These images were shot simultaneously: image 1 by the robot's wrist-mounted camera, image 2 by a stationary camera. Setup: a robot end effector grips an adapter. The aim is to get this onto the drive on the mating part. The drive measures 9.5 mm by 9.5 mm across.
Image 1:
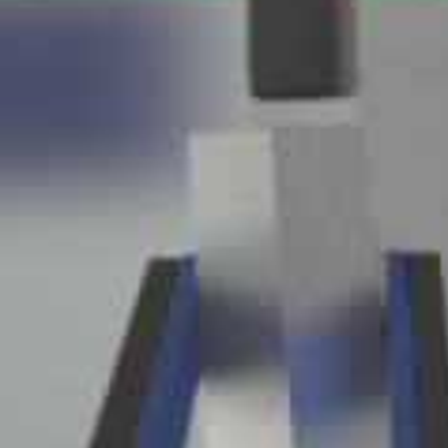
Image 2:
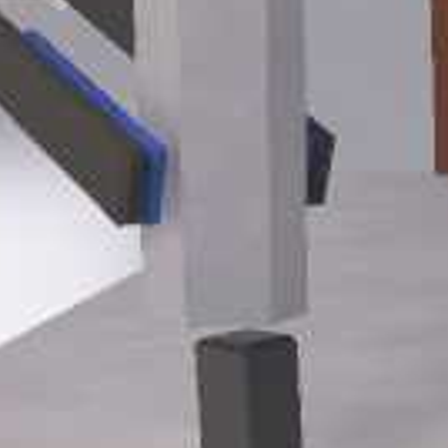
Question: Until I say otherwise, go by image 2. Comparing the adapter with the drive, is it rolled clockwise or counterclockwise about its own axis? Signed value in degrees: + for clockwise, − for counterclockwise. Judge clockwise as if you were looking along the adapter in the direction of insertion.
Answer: 10.4
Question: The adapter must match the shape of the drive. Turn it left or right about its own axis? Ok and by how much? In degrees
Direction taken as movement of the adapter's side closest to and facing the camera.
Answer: 10.4° right
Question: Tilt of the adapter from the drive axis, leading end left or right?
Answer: left
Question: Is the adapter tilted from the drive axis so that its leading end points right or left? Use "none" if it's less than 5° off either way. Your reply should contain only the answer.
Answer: none
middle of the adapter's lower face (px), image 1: (282, 126)
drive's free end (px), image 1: (305, 100)
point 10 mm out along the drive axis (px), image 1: (307, 200)
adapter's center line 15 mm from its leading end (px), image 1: (293, 279)
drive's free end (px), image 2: (245, 335)
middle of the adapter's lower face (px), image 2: (226, 317)
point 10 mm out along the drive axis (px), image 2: (240, 256)
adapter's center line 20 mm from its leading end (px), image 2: (223, 154)
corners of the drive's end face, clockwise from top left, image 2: (200, 337), (247, 327), (290, 333), (243, 344)
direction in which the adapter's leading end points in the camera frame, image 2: [-0.02, 0.98, 0.20]
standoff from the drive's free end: 3 mm
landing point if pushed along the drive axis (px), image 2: (227, 337)
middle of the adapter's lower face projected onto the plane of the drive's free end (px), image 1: (281, 100)
